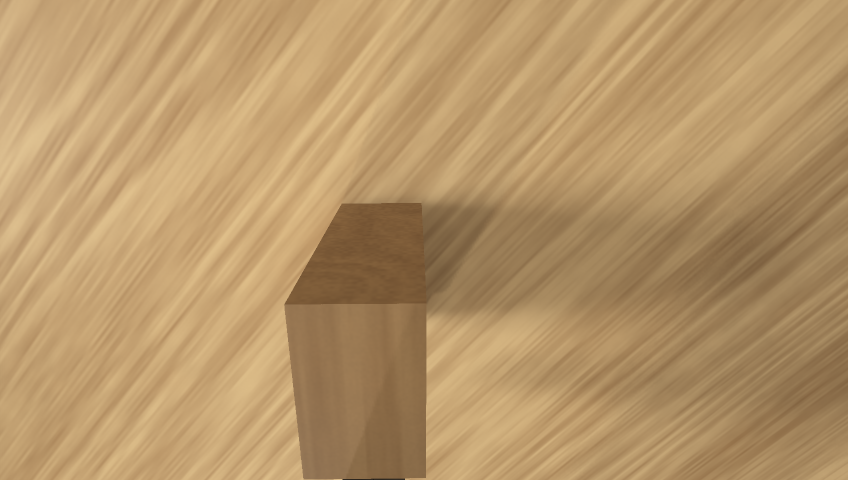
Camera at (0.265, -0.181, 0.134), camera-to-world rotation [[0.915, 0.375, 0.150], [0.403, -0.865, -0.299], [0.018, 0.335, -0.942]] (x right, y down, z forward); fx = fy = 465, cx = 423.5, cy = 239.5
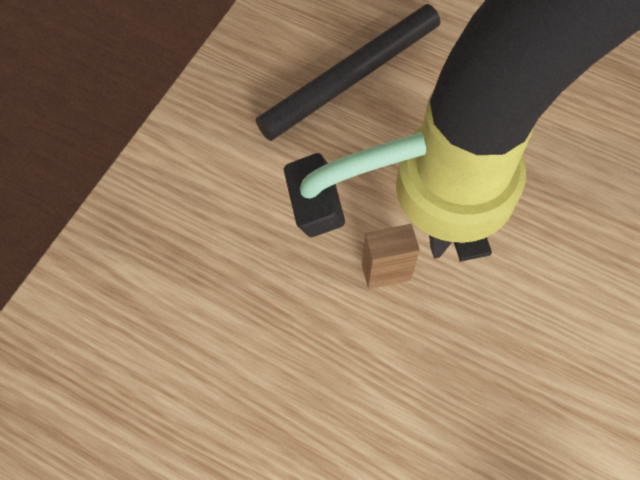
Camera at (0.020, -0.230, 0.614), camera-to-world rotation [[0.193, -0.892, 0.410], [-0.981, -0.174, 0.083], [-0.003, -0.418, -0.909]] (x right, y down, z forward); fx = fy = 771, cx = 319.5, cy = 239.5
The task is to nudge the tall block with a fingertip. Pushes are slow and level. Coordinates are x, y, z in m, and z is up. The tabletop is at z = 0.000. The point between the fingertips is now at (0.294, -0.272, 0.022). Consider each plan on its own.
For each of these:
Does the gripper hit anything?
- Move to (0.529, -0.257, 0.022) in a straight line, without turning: No.
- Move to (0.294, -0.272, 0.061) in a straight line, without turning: No.
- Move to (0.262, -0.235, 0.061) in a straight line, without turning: Yes.
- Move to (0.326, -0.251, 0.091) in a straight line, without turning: No.
